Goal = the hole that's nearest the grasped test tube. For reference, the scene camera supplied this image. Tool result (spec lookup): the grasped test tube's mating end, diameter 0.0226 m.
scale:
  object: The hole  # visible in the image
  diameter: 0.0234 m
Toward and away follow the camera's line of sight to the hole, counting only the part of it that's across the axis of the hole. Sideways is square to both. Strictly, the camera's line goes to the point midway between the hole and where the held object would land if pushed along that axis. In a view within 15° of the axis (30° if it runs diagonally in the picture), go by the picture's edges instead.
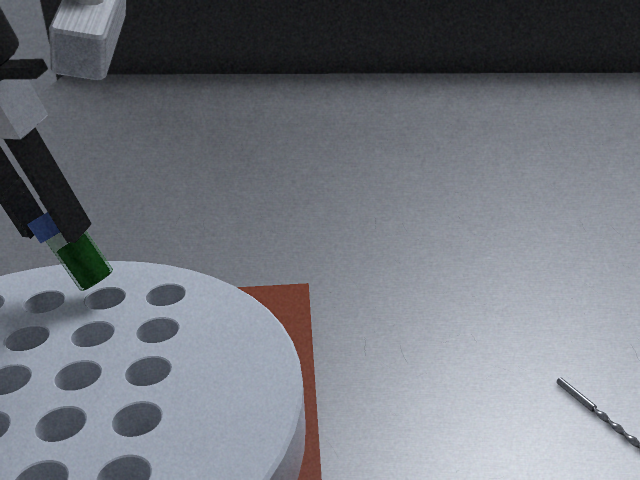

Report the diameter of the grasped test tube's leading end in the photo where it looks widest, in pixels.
35 px
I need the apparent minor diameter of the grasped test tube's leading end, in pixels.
4 px
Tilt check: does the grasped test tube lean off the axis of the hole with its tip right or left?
right
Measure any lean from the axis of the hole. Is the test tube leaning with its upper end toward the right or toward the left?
Its upper end is leaning toward the left.
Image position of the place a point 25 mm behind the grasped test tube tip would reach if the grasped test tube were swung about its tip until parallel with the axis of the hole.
(89, 244)
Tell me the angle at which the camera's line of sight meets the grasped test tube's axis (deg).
83.9 degrees
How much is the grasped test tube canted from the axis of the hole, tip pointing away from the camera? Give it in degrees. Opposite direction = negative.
-23.5
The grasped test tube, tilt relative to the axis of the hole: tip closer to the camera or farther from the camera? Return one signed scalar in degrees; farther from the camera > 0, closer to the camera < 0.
-23.5
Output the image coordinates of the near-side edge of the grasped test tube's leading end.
(95, 284)
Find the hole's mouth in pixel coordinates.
(104, 298)
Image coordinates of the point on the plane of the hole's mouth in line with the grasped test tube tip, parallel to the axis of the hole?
(101, 298)
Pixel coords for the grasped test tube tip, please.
(97, 281)
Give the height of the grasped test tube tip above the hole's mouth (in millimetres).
13 mm
